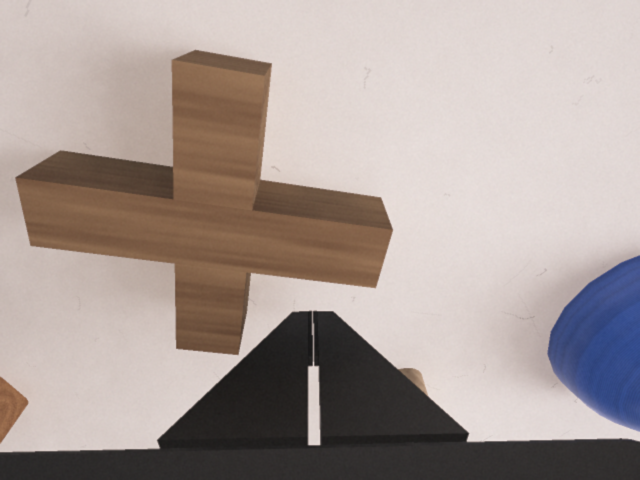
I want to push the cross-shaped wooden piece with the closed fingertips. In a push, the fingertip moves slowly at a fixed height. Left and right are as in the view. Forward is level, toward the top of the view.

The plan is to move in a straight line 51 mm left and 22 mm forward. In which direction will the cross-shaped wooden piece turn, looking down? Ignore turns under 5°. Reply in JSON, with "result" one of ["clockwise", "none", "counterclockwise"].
{"result": "clockwise"}

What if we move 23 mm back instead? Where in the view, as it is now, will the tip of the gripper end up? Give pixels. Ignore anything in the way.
(313, 364)

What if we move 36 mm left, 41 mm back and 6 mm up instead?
(213, 416)
